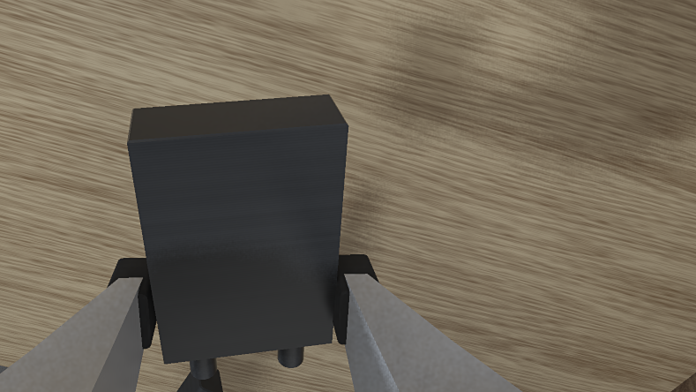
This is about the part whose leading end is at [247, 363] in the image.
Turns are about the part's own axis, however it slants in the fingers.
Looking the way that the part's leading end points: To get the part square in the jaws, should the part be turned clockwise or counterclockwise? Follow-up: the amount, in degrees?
6 degrees clockwise

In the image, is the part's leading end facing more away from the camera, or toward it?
Away

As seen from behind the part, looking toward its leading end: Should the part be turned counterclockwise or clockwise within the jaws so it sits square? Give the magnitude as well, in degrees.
6 degrees clockwise
